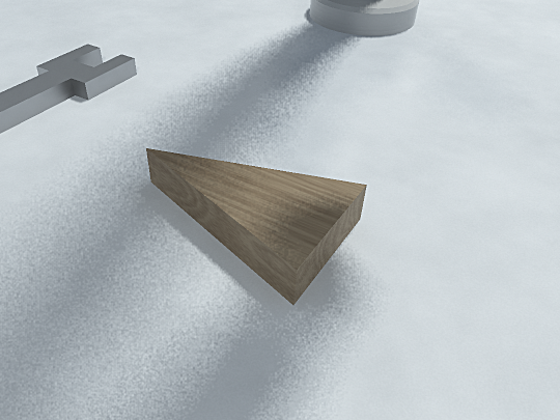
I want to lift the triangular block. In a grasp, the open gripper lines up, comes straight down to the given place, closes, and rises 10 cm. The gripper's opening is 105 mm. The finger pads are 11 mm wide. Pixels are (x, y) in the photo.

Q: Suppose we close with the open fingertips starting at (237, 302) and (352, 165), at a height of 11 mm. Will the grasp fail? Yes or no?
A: No
